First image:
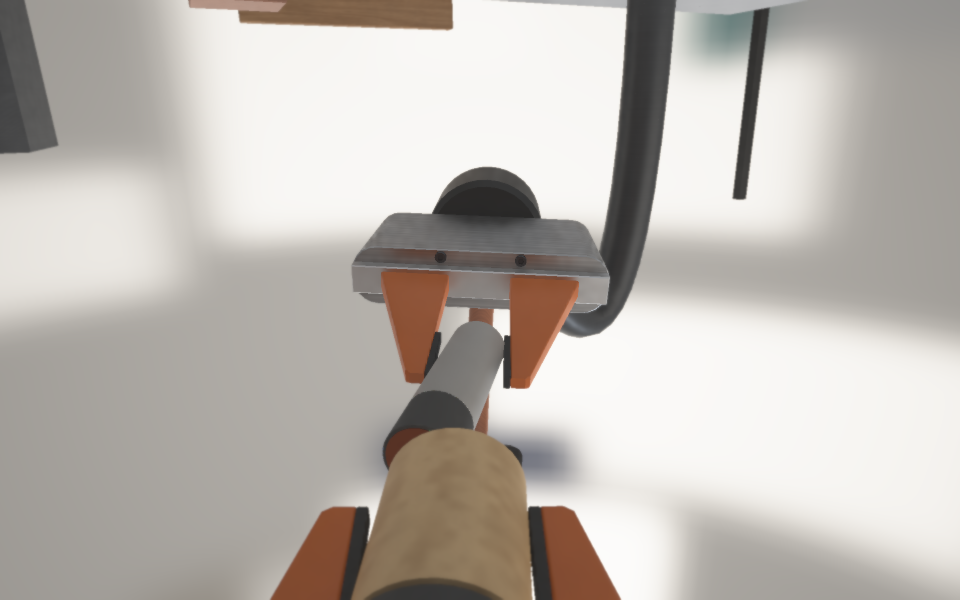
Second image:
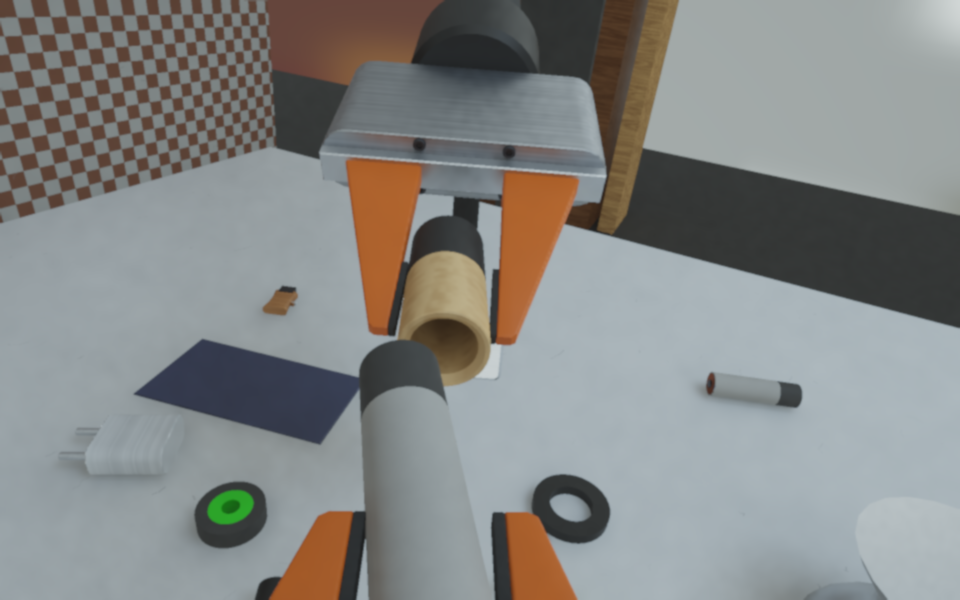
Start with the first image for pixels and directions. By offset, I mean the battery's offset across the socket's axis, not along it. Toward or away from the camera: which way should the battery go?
Toward the camera

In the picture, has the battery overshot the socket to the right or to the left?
It has overshot to the left.

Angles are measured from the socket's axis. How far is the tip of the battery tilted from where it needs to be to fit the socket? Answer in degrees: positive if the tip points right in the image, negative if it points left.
-10°
